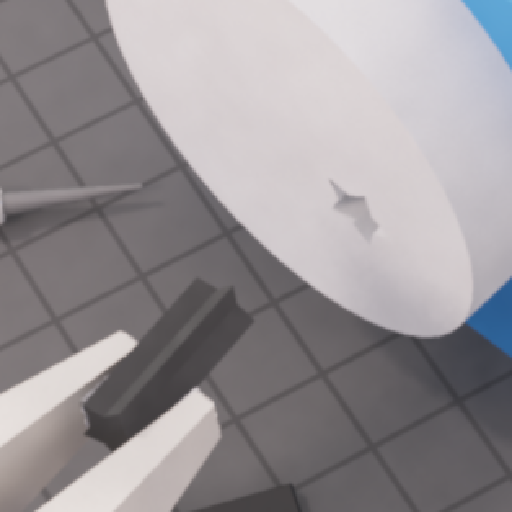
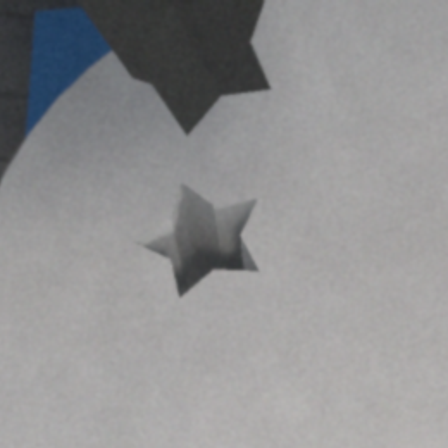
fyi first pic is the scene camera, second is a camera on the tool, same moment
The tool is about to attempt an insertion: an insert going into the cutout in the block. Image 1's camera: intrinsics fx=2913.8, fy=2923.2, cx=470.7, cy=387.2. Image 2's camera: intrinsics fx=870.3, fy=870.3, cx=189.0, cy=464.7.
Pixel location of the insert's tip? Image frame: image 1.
[222, 304]
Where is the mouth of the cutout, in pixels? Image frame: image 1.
[357, 213]
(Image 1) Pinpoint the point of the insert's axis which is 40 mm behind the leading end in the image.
[116, 424]
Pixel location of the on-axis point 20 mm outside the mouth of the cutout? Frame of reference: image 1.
[293, 271]
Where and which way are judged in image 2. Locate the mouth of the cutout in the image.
[201, 237]
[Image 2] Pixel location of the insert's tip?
[205, 60]
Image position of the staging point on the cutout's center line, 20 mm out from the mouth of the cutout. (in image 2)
[186, 149]
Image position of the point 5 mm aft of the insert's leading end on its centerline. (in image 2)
[190, 32]
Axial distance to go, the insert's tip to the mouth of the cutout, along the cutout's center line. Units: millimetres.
37.5 mm
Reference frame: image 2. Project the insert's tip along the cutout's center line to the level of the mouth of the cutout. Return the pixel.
[229, 252]
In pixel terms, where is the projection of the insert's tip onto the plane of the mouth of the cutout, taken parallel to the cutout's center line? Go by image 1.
[342, 196]
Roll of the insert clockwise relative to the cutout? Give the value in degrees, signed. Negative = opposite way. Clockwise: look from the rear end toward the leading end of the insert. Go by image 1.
-1.4
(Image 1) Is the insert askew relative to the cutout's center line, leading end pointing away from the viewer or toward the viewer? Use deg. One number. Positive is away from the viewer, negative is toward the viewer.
15.5
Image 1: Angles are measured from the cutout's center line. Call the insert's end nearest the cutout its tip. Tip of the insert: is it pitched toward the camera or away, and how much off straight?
Away, 15.5°
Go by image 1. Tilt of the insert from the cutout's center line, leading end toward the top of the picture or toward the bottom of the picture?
Up
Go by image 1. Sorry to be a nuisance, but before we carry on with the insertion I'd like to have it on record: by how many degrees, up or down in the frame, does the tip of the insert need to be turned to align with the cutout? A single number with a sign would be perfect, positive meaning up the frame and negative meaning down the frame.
-5.3°
